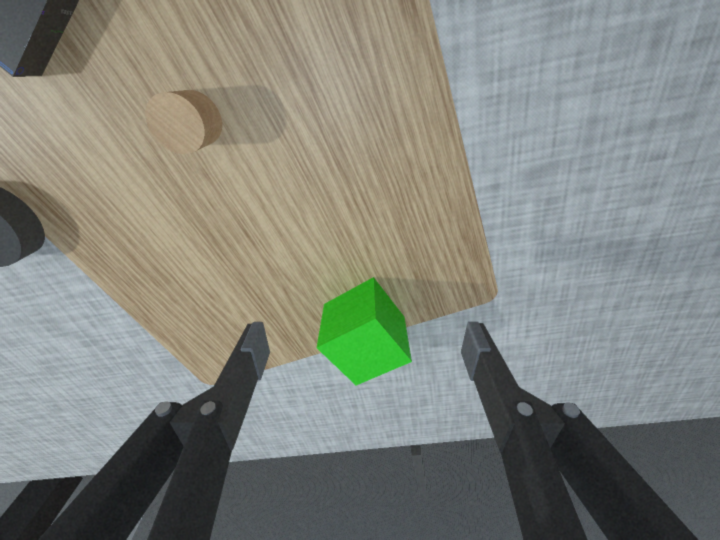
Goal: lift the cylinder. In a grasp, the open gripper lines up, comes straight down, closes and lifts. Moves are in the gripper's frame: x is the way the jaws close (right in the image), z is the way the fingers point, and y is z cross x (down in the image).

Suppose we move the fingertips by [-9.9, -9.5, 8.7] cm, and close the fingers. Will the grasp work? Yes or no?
Yes

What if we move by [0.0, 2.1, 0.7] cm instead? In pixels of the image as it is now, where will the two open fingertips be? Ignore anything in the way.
[277, 356] and [453, 356]

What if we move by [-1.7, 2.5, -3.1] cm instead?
[218, 432] and [432, 432]
